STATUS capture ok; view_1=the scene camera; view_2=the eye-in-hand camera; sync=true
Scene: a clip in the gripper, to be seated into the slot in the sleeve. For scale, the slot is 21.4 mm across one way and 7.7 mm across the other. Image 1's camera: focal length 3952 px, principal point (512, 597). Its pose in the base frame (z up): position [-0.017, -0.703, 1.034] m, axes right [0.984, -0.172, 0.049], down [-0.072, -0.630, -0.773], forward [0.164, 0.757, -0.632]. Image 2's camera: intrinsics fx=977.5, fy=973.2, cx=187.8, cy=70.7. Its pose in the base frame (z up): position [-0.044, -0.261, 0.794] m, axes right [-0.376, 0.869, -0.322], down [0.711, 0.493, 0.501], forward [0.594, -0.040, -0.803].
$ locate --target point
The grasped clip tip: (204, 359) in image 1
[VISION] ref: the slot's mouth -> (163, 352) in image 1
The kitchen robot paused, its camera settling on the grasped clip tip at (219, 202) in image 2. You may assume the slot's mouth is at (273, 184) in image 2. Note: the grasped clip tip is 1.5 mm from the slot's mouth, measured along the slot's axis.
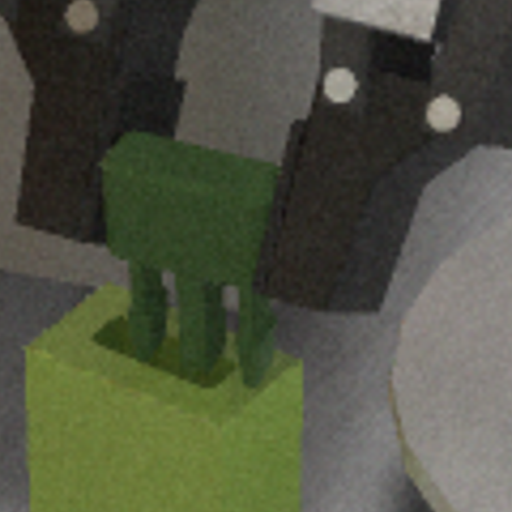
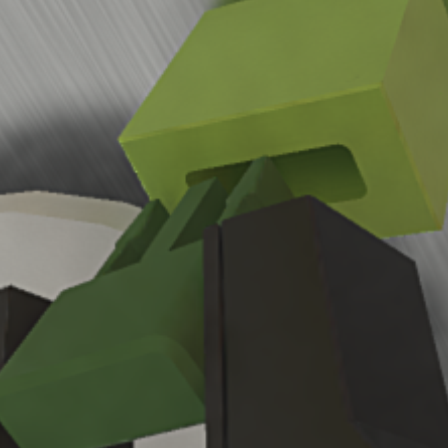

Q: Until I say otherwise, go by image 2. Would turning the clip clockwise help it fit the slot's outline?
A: Yes.

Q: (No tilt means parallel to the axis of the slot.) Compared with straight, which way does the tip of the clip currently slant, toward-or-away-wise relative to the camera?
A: Away from the camera

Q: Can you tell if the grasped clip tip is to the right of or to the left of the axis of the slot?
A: left

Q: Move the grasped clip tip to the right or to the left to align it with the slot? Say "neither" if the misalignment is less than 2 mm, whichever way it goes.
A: right

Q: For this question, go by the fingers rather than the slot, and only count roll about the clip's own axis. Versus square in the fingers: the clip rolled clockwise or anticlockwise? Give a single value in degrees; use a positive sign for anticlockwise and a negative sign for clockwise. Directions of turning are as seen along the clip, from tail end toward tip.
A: 3

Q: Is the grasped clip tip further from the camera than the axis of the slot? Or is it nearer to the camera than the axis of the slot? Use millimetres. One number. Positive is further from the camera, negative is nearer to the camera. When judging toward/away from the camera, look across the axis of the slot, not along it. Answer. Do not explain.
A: 4.7

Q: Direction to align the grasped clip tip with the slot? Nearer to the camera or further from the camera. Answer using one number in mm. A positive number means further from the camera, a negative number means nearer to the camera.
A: -4.7
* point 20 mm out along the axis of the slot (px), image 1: (163, 234)
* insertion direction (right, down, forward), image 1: [-0.05, 0.77, 0.63]
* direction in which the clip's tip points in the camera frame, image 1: [-0.01, 0.73, 0.69]
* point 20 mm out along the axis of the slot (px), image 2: (222, 303)
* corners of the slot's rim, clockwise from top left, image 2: (181, 173), (347, 141), (371, 197), (206, 223)
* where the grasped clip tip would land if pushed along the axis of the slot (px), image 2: (222, 194)
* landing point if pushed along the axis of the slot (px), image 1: (204, 367)
